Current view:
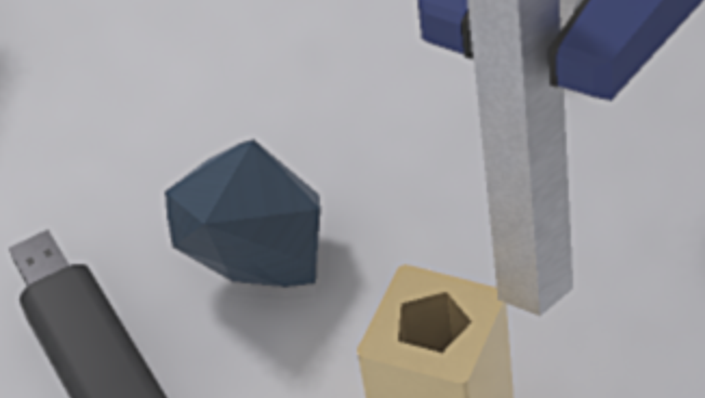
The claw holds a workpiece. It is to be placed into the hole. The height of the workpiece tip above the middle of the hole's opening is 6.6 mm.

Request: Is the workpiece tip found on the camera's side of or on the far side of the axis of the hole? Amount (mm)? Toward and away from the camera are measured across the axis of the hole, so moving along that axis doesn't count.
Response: 0.3 mm to the far side

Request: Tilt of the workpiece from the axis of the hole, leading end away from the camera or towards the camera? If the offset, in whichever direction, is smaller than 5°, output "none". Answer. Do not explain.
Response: none

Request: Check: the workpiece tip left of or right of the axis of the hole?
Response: right

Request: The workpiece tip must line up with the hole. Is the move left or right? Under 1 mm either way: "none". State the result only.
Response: left

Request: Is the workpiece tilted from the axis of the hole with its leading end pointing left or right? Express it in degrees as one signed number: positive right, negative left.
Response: 0.5

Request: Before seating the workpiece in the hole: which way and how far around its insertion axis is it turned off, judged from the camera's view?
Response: clockwise 7.6°

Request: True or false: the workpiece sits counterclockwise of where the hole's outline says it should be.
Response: False.
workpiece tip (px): (533, 284)
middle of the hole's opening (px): (432, 322)
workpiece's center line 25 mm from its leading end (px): (525, 178)
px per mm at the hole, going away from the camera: 5.2
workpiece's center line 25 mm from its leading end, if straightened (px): (527, 175)
